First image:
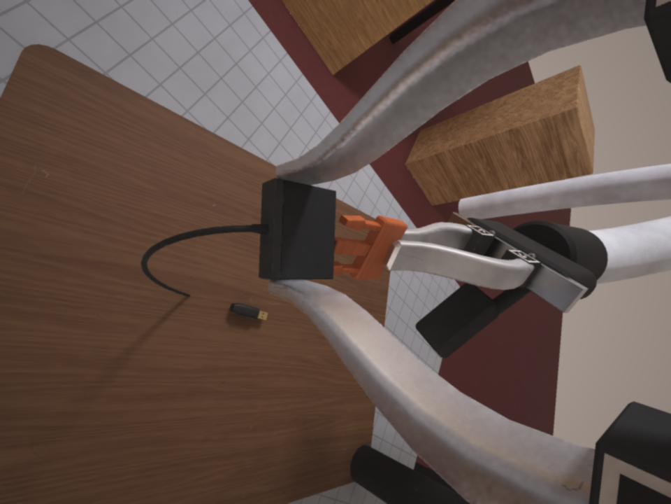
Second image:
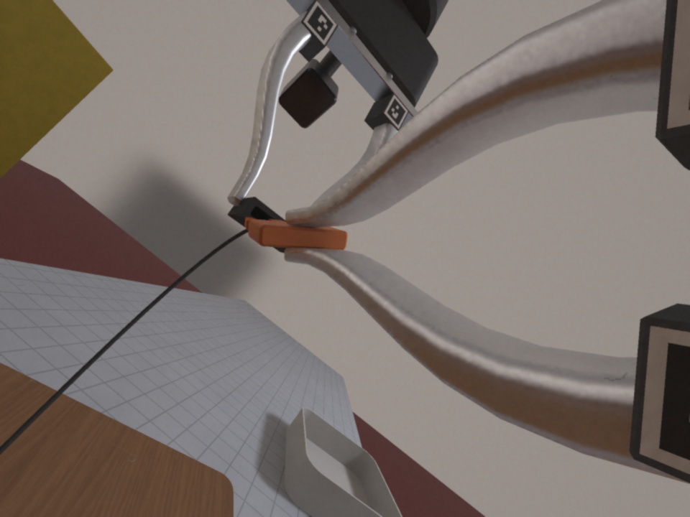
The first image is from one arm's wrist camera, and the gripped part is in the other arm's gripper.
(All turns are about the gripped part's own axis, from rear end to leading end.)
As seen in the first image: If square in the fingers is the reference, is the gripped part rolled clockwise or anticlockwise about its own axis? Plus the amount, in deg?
anticlockwise, 1°
